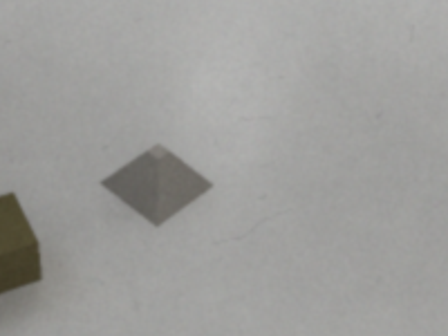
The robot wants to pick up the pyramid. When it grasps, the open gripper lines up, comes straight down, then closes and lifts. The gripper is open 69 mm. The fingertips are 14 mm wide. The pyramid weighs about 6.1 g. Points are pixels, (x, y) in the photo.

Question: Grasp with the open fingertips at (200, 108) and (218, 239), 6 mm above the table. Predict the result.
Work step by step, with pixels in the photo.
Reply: Way in: clear.
The fingers overlap it by 3 mm from their tips.
They meet a corner or a slope.
That's too steep for friction to hold.
Answer: It slips out as the fingers close.
